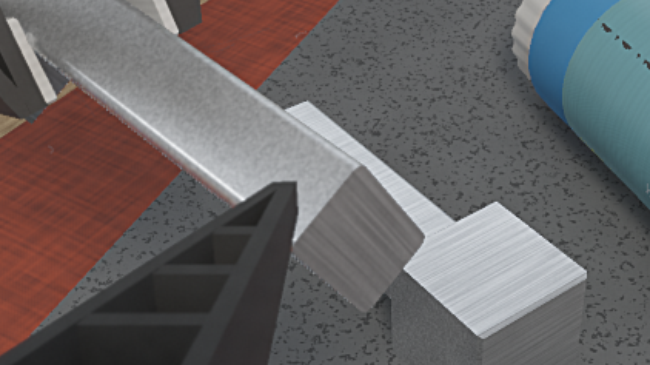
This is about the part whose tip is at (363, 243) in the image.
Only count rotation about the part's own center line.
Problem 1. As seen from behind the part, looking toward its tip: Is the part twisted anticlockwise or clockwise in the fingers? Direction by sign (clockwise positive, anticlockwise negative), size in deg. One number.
26.8
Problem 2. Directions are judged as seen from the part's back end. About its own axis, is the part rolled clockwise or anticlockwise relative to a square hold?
clockwise
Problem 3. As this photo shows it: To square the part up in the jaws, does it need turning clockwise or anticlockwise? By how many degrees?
clockwise, 26.8 deg
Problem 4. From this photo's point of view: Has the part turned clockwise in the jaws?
no
